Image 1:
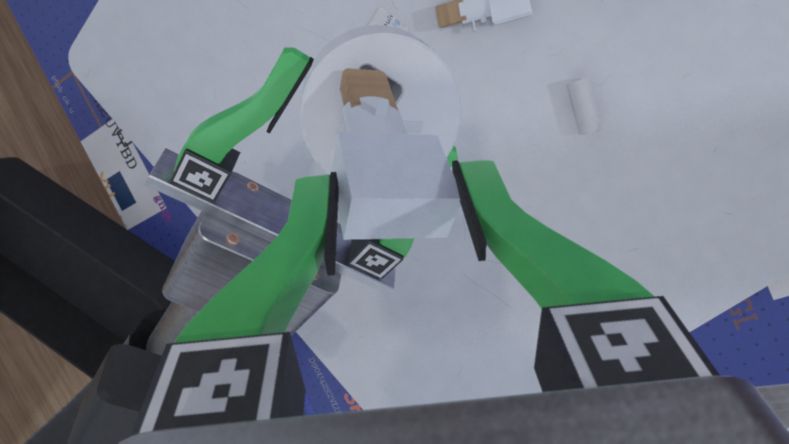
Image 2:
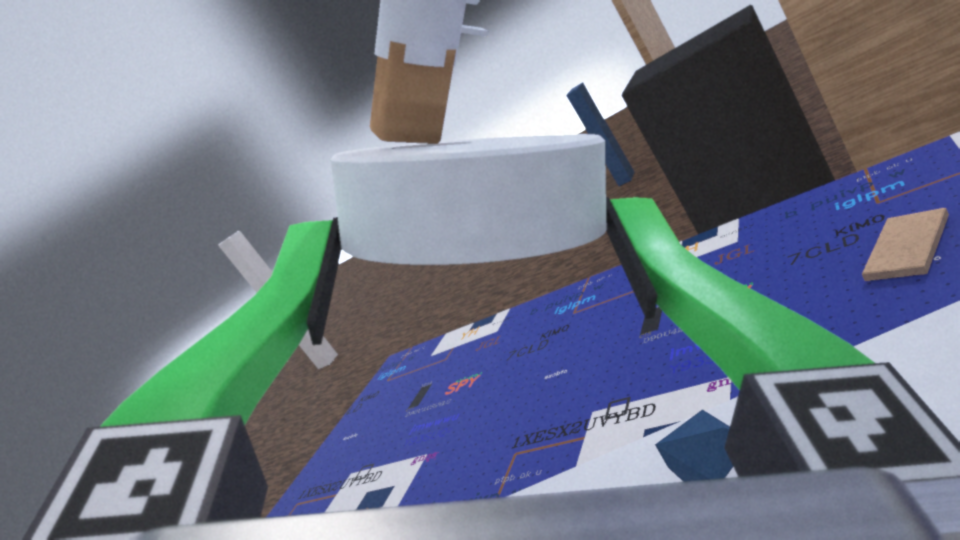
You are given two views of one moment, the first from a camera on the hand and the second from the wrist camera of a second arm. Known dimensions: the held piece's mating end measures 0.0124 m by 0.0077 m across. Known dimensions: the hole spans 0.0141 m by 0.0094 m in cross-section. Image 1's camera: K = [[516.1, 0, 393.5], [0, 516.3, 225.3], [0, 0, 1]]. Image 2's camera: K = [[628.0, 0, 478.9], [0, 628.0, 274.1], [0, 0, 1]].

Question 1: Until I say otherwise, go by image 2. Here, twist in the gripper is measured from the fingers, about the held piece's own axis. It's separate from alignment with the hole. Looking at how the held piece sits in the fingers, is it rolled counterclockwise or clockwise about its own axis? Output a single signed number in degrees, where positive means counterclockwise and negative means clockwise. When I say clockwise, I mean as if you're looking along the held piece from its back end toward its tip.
-15

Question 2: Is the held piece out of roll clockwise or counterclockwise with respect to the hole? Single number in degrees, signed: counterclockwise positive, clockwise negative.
25

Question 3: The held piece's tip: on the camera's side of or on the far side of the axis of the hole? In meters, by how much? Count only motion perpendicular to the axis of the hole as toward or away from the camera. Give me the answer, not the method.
Far side, 0.0006 m

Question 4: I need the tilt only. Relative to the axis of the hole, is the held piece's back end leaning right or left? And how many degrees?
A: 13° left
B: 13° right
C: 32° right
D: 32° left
B

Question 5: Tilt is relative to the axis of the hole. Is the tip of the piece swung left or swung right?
It's swung left.

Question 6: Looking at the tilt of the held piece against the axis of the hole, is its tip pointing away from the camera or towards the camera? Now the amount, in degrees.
Away, 15°
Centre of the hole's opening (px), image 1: (376, 89)
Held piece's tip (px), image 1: (362, 81)
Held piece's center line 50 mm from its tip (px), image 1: (399, 207)
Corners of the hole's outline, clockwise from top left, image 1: (364, 62), (405, 88), (387, 115), (346, 90)
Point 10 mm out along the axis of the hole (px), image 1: (380, 98)
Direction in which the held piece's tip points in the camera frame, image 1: [-0.20, -0.74, 0.65]
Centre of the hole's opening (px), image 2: (432, 144)
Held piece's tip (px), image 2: (405, 136)
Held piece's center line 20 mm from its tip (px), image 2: (420, 25)
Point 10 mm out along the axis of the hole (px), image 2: (428, 90)
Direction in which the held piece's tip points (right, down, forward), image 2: [-0.19, 0.87, 0.46]
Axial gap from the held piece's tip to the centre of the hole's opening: 0.0019 m
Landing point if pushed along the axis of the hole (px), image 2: (406, 146)
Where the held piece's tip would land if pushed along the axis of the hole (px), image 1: (361, 79)

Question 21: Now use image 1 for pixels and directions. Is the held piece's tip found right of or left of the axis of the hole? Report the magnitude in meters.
Left, 0.0040 m

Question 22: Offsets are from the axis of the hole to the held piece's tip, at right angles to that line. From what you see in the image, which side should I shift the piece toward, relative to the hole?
The right
